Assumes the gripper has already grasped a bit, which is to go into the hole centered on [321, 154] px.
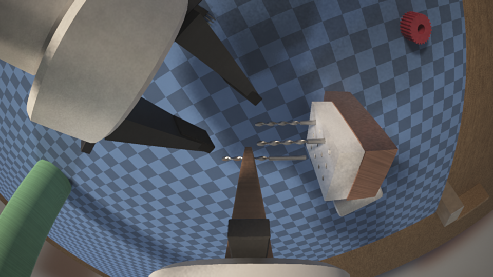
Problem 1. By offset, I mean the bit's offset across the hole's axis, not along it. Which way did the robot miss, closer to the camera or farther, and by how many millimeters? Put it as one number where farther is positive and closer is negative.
+8 mm
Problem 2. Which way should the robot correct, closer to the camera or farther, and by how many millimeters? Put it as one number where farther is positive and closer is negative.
-8 mm
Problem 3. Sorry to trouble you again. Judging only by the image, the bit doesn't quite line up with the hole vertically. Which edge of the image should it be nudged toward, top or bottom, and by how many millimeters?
Top, 2 mm
